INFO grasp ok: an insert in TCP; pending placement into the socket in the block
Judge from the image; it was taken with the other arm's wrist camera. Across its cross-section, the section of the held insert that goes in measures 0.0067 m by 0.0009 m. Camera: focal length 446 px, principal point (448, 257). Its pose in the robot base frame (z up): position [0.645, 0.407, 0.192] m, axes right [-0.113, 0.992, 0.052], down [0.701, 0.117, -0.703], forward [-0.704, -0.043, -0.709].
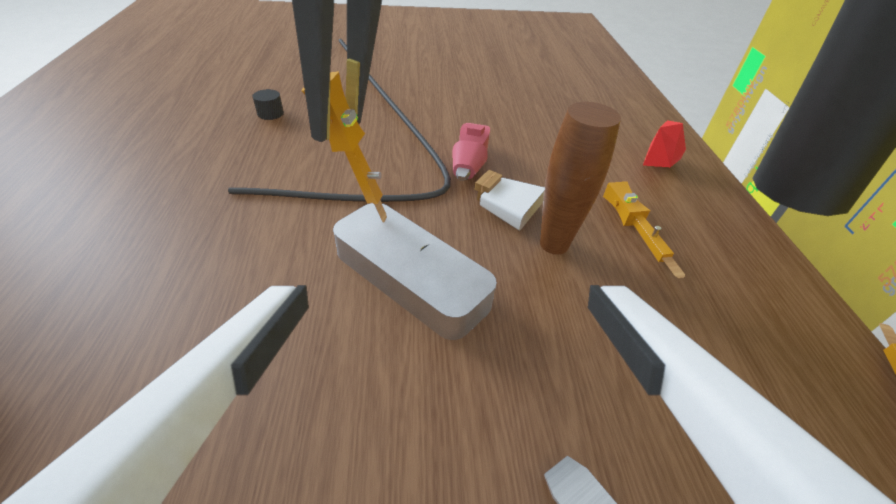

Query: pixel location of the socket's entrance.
(424, 247)
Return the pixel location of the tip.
(385, 220)
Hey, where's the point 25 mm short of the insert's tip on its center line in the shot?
(369, 187)
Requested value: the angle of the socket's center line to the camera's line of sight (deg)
46
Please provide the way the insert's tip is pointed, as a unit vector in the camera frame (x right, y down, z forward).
[0.23, 0.66, 0.71]
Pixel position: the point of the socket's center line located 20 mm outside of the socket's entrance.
(425, 219)
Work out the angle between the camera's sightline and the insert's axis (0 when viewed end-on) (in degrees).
52
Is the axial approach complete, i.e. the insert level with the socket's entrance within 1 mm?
yes
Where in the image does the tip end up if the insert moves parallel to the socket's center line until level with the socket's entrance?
(385, 221)
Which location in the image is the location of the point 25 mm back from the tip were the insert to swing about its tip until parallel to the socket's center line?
(382, 185)
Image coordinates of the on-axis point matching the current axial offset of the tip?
(424, 246)
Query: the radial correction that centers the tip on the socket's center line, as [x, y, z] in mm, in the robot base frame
[17.7, 26.1, 0.0]
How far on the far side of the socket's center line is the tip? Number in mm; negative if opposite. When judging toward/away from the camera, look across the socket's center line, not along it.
23
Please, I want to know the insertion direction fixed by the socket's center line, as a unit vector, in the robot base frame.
[0.00, 0.00, -1.00]
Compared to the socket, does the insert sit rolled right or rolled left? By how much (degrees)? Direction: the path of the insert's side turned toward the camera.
Can't tell exactly from this view: somewhere between 17° right and 45° right. I'd look again from closer, or from another side.
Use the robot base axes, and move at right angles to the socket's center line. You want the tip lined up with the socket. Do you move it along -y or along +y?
+y
